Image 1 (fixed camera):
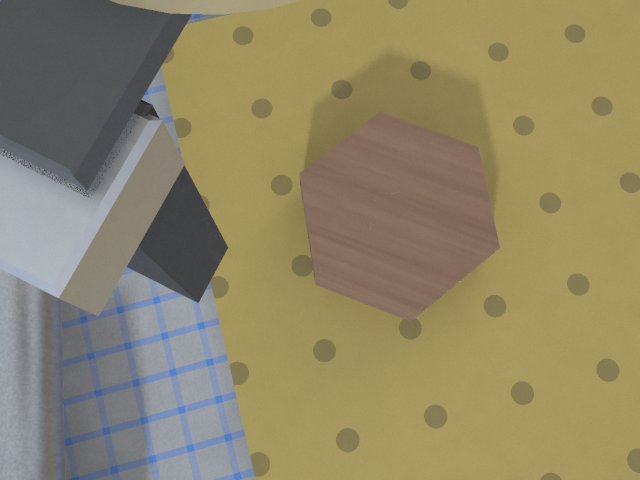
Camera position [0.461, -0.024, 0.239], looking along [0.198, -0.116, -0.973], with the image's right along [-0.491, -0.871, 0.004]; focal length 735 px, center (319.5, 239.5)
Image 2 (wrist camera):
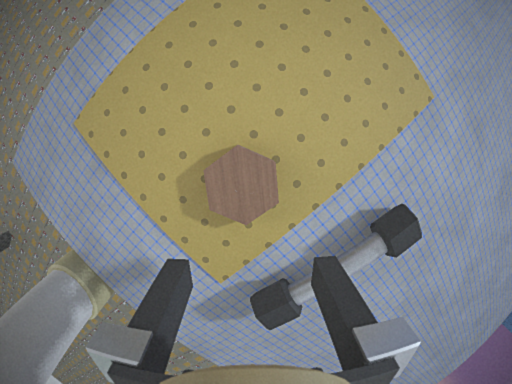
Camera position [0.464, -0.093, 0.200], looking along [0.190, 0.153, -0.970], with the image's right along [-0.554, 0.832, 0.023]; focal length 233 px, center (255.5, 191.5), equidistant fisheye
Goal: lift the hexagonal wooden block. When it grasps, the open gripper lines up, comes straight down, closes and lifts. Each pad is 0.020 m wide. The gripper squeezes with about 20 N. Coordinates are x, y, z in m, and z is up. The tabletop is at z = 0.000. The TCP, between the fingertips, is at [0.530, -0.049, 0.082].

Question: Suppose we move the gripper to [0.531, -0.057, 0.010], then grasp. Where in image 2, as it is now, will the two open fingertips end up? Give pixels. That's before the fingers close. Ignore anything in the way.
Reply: [201, 223] and [284, 222]

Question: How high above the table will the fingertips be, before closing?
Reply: 0.010 m

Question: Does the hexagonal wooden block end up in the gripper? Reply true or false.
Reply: false

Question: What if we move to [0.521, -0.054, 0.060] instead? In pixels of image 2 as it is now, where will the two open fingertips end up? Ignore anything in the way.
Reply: [197, 241] and [307, 239]

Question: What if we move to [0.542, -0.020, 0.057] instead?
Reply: [225, 283] and [323, 279]

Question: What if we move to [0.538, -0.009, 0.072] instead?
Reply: [240, 300] and [342, 293]

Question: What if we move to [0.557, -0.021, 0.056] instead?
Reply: [214, 294] and [309, 292]
